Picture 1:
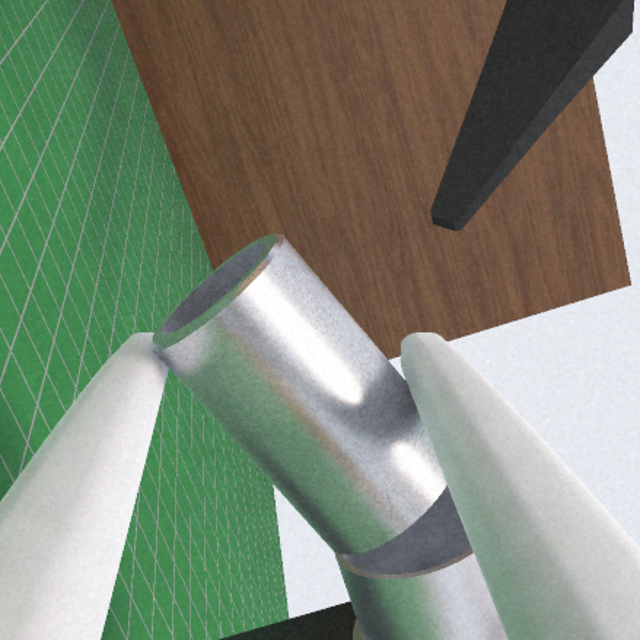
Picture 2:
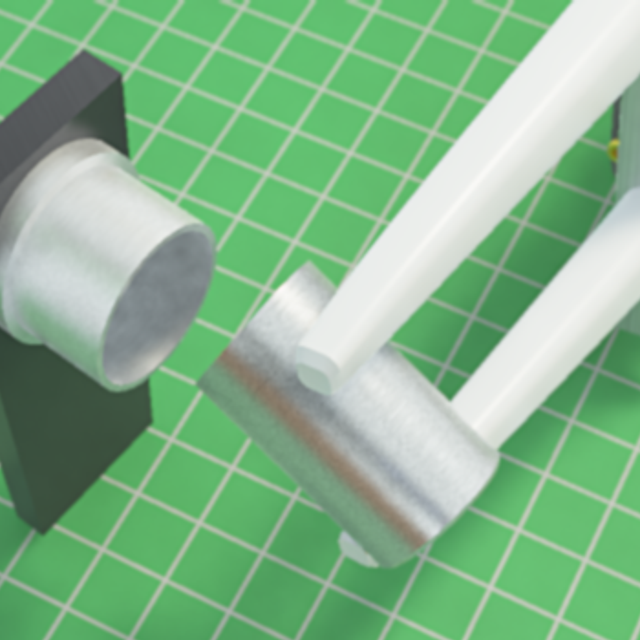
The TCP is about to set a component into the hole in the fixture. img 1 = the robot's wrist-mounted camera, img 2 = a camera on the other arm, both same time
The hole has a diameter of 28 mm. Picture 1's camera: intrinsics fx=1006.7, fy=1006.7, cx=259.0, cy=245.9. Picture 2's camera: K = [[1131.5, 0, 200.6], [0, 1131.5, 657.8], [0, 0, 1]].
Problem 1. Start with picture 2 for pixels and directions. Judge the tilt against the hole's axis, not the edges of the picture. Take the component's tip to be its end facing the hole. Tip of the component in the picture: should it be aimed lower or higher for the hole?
lower
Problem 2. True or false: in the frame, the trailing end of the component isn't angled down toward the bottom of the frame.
False
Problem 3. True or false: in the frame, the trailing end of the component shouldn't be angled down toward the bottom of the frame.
True
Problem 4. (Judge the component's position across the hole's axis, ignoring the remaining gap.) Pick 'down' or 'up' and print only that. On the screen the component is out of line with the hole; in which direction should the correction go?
down
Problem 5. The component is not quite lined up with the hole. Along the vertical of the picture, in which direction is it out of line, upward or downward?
Upward
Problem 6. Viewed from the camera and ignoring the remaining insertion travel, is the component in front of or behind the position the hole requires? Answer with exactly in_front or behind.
behind
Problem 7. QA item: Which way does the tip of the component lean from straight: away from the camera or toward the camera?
The tip leans 19° toward the camera.
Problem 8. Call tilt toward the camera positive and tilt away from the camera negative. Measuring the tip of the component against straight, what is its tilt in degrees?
+19°
